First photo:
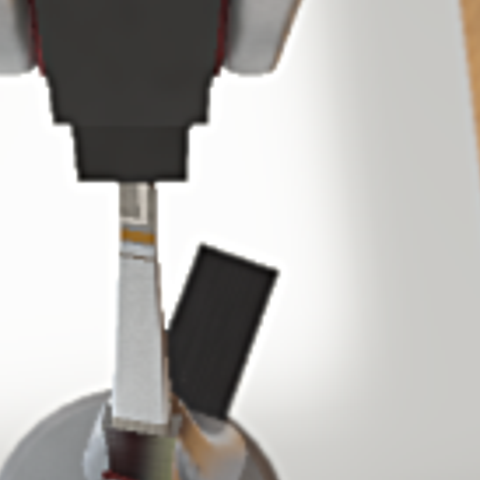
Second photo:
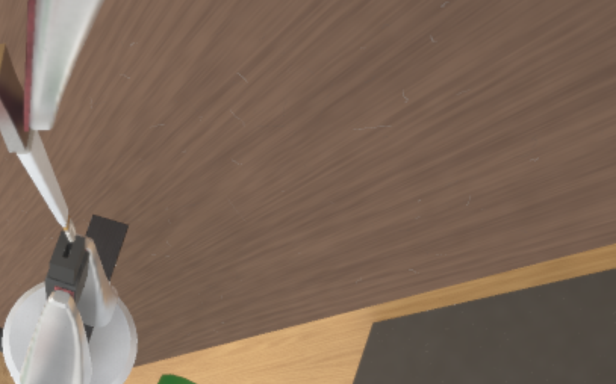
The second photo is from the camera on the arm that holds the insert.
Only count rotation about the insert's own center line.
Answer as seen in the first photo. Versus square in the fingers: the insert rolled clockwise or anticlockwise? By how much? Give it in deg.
anticlockwise, 10°
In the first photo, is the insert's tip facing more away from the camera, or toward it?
toward
